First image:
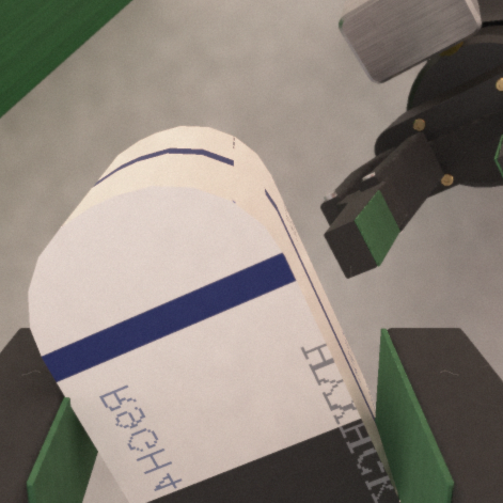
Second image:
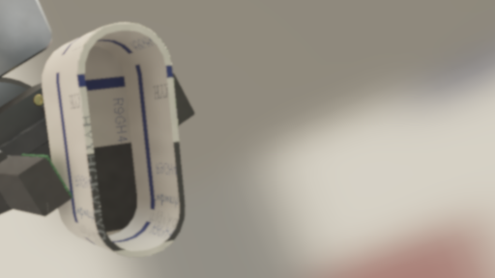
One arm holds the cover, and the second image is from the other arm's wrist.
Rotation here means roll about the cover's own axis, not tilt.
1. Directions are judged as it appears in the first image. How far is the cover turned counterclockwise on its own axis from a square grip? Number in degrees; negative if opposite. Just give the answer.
25

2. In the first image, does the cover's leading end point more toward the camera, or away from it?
away

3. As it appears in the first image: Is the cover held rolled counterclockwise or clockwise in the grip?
counterclockwise

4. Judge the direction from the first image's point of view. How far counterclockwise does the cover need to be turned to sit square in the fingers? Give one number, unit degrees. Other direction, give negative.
-25

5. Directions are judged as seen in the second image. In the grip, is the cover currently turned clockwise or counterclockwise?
clockwise
